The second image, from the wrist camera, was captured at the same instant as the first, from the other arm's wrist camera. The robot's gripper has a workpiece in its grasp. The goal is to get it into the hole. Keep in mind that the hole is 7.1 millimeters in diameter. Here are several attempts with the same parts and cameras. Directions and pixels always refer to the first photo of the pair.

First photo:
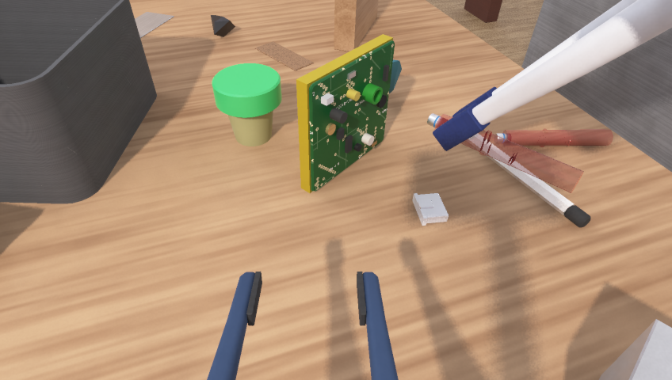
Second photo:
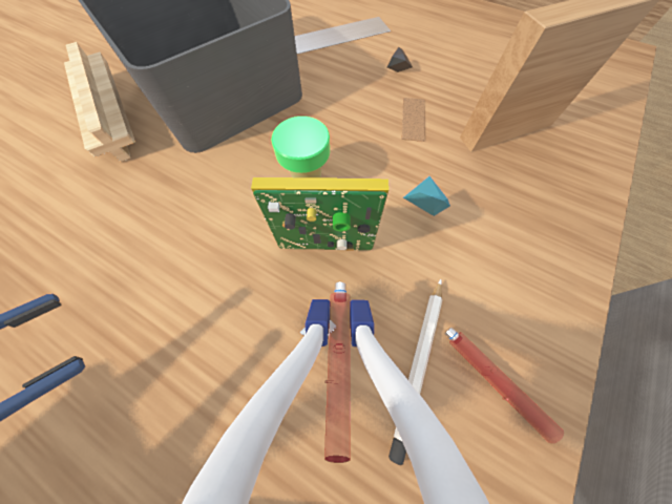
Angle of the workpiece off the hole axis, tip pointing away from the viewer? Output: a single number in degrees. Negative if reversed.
0
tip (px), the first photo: (430, 118)
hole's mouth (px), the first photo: (377, 96)
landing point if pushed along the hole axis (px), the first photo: (377, 96)

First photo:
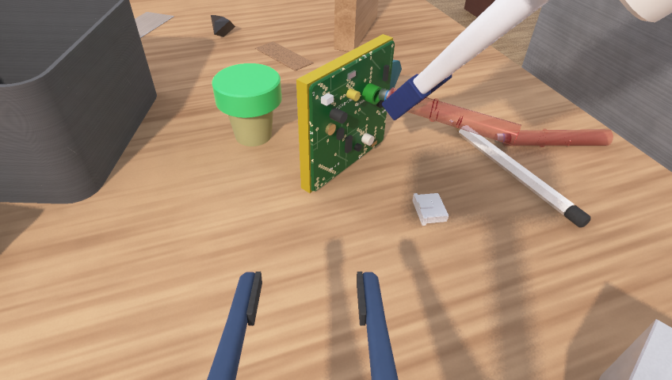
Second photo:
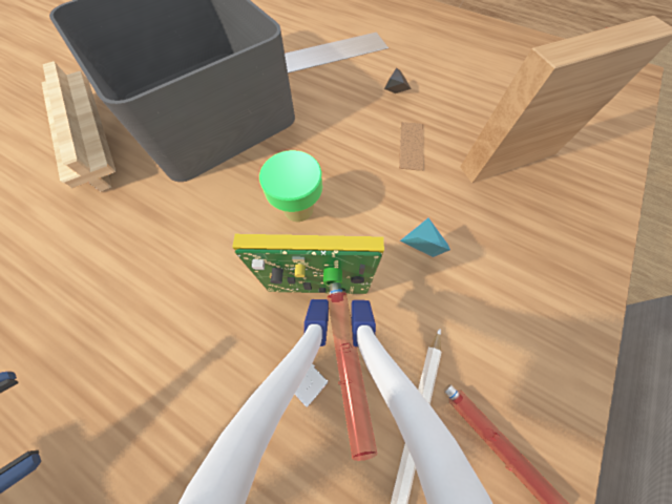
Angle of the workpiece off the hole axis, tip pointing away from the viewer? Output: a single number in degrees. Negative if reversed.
-9
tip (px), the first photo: (380, 93)
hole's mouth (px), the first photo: (377, 96)
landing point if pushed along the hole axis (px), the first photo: (378, 93)

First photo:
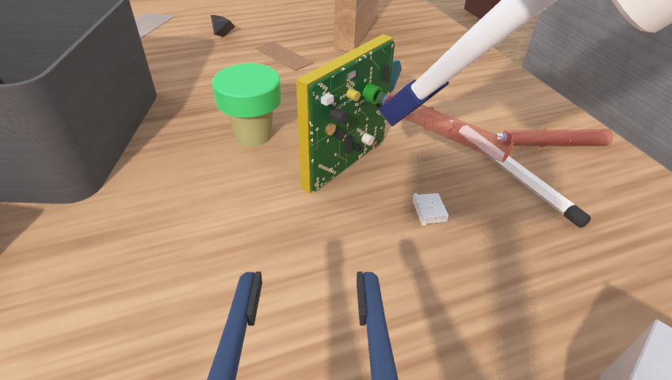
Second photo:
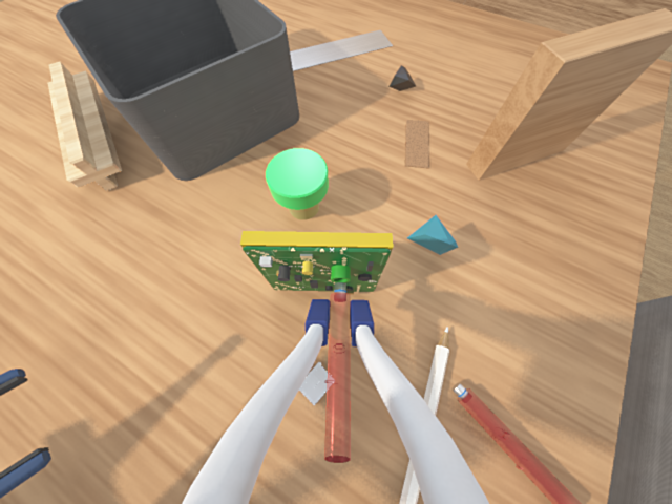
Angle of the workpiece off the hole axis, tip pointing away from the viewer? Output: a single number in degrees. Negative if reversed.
0
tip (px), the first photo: (380, 97)
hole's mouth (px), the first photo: (377, 96)
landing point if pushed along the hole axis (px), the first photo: (377, 96)

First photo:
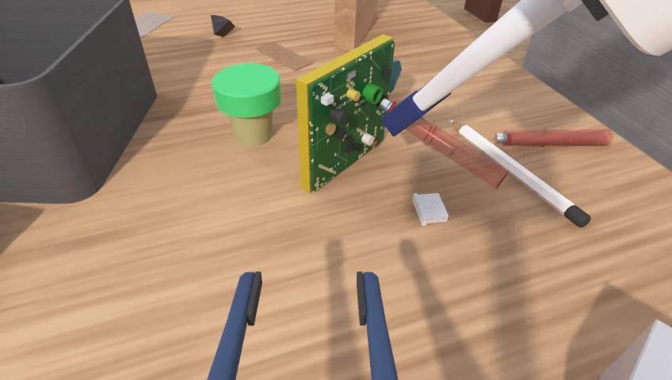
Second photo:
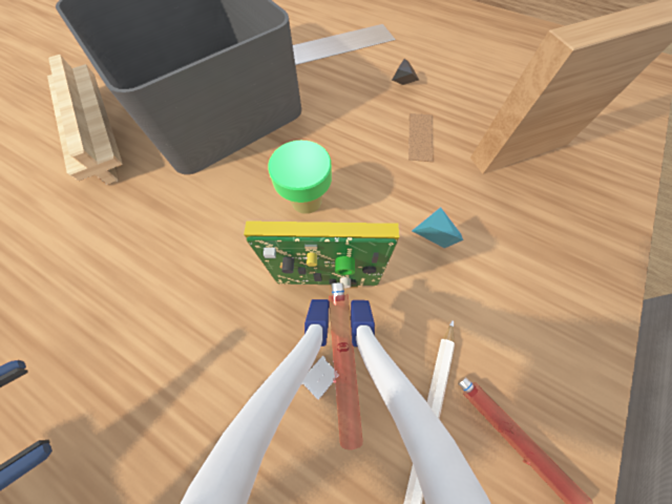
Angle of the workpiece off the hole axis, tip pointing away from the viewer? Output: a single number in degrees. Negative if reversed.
-14
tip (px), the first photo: (381, 103)
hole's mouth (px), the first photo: (377, 96)
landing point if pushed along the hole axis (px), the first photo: (373, 99)

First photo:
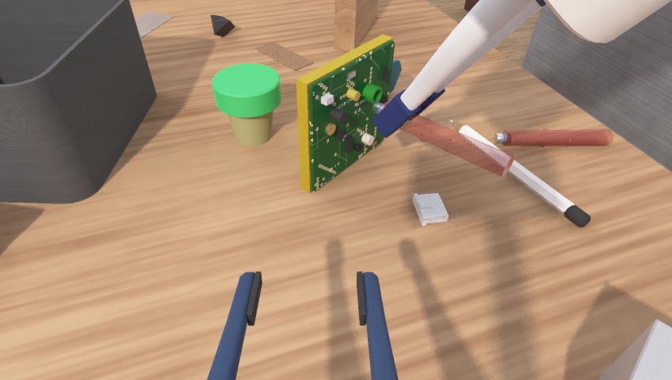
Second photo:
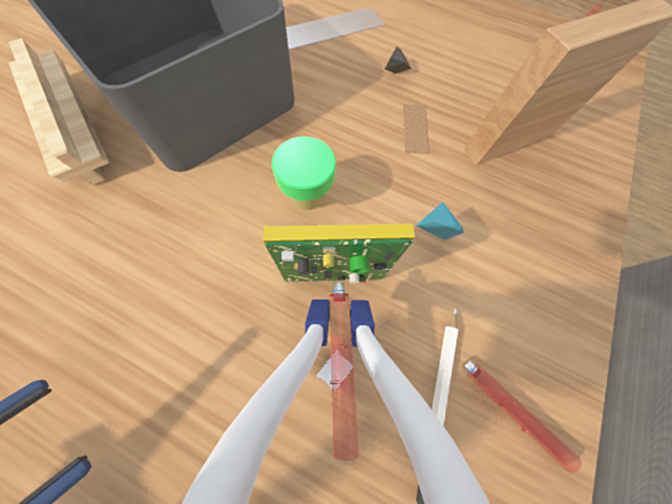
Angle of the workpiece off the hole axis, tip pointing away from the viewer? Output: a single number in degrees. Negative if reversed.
0
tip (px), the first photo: (375, 107)
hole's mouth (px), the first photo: (377, 96)
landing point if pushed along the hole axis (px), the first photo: (364, 102)

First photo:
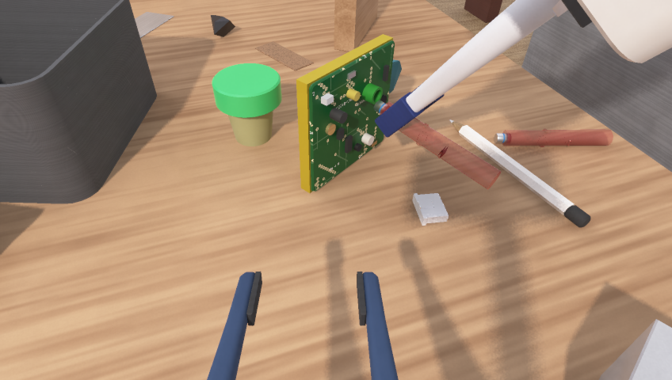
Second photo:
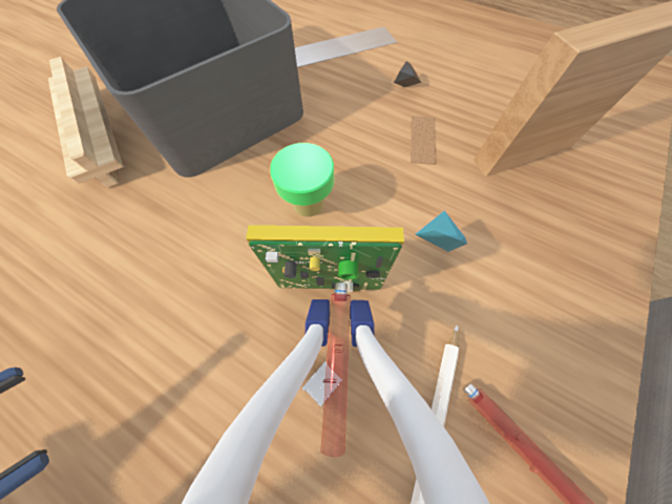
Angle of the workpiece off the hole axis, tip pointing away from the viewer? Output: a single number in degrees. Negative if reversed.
-3
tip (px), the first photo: (377, 105)
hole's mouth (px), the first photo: (377, 96)
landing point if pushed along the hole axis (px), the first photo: (373, 103)
